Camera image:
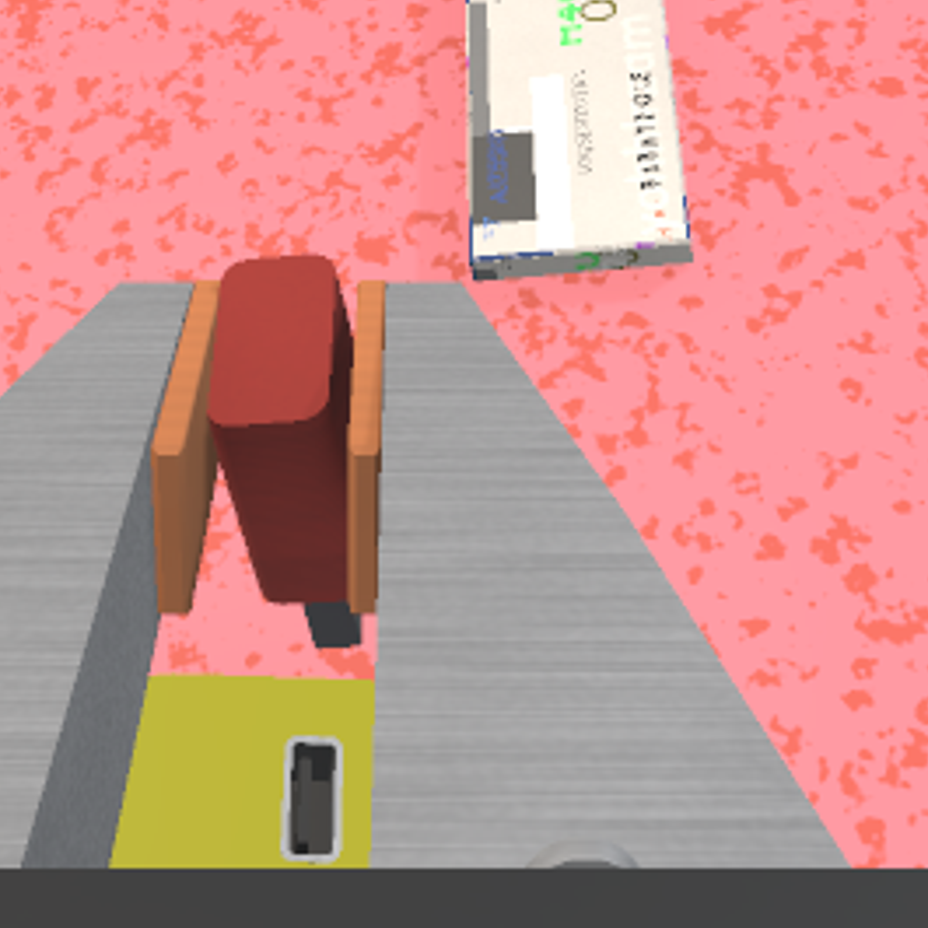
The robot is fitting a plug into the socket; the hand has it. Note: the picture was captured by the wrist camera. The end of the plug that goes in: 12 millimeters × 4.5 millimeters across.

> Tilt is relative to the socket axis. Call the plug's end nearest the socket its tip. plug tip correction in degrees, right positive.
-13
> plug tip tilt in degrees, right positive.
13
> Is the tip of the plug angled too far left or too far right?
Too far right
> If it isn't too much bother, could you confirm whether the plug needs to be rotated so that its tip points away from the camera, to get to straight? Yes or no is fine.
Yes
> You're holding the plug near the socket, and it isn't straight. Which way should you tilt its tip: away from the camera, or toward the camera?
away
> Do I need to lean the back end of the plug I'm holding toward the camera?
Yes.
